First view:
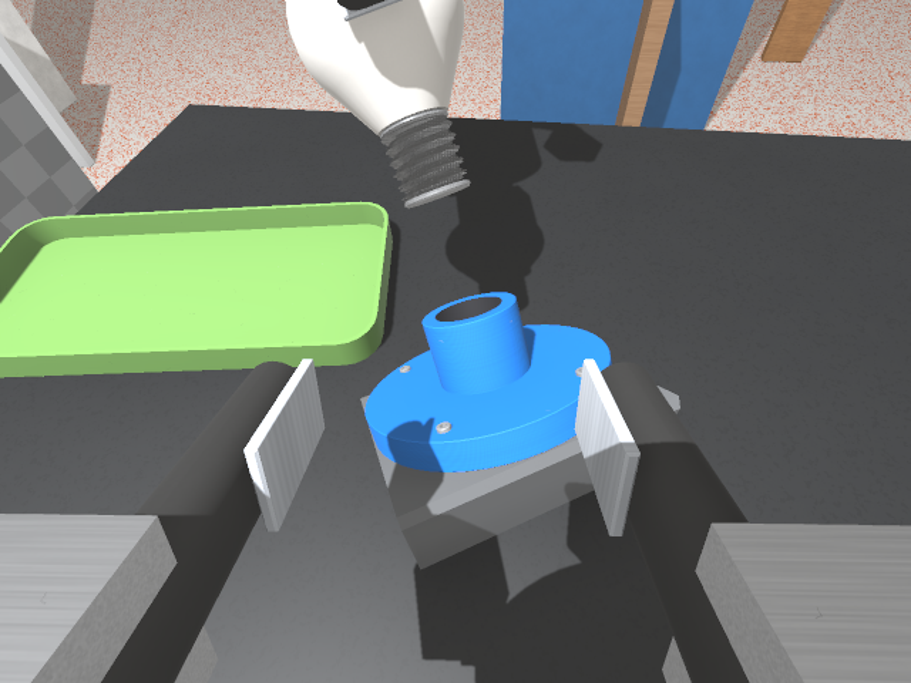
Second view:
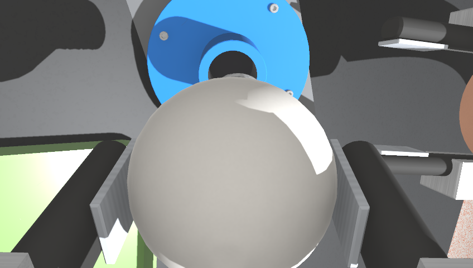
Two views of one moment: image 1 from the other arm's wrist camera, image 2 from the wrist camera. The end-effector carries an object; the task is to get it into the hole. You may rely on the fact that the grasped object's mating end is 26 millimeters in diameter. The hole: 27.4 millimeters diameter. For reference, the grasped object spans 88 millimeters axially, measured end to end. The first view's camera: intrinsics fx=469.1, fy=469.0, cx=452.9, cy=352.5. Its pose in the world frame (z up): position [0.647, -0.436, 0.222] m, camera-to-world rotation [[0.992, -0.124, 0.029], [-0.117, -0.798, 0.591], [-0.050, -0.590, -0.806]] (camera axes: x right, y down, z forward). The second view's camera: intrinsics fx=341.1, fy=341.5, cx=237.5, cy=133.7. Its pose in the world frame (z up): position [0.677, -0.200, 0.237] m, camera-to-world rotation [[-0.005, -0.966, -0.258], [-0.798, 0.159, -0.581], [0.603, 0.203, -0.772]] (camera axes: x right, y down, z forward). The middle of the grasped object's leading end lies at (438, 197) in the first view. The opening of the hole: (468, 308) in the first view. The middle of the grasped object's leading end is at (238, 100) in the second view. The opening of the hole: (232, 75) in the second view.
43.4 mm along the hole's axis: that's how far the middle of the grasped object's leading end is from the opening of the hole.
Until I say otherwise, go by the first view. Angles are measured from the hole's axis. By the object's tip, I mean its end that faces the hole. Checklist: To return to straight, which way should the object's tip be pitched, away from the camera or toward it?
The tip should be pitched 5° away from the camera.
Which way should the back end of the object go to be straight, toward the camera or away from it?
Toward the camera, by 5°.
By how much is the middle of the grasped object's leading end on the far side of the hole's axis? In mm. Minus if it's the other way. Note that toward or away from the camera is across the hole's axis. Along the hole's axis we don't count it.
-0.9
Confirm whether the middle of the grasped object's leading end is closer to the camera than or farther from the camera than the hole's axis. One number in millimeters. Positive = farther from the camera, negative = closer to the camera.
-0.9
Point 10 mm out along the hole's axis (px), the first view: (461, 284)
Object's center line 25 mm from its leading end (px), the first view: (414, 125)
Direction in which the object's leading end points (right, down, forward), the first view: [0.33, 0.91, 0.26]
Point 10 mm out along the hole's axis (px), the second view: (233, 80)
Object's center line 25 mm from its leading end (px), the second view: (236, 125)
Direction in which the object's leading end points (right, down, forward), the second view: [0.03, -0.47, 0.88]
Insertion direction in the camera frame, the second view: [-0.05, -0.41, 0.91]
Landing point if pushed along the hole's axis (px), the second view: (234, 75)
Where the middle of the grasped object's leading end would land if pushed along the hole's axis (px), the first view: (468, 309)
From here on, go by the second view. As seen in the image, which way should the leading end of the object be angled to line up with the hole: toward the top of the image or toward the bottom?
bottom
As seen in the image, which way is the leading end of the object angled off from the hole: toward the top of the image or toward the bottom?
top
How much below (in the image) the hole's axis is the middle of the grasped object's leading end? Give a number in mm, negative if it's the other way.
-0.1
